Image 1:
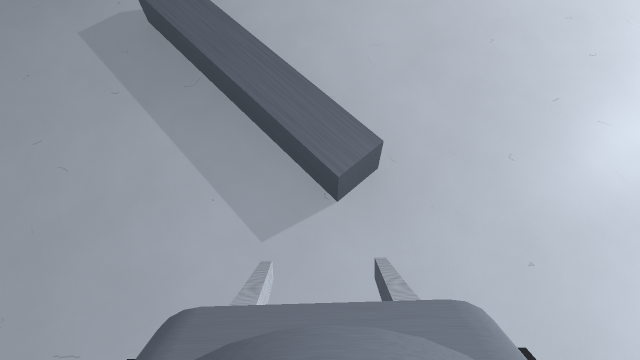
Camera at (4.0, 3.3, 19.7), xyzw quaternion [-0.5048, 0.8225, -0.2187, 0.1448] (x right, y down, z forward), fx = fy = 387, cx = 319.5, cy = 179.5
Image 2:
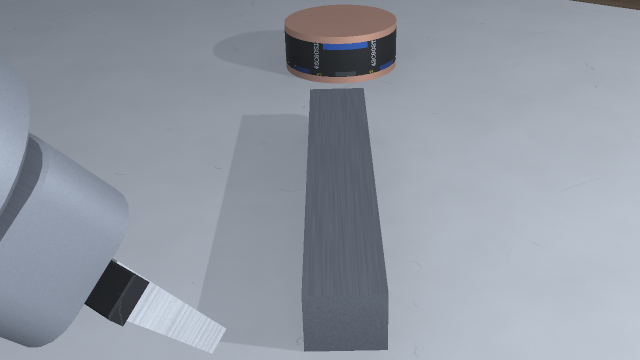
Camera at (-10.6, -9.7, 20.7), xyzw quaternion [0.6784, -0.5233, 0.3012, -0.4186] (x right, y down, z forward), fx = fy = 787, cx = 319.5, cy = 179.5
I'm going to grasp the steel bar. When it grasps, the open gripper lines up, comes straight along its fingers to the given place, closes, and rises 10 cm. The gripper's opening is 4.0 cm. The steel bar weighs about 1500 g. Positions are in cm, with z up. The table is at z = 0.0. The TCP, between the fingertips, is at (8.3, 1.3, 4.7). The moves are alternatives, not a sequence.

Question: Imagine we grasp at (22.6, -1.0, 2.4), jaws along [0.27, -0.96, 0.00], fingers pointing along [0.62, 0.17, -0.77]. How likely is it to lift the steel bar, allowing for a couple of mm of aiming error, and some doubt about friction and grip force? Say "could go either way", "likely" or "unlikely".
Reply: could go either way

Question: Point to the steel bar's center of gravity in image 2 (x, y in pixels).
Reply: (340, 190)

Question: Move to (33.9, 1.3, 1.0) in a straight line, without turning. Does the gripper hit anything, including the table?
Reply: Yes

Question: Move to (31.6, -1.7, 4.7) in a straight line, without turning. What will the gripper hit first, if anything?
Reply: Nothing

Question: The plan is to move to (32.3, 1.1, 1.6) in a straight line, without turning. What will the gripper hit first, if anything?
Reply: The steel bar

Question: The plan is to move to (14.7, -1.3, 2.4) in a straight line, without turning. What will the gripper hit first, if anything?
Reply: The steel bar
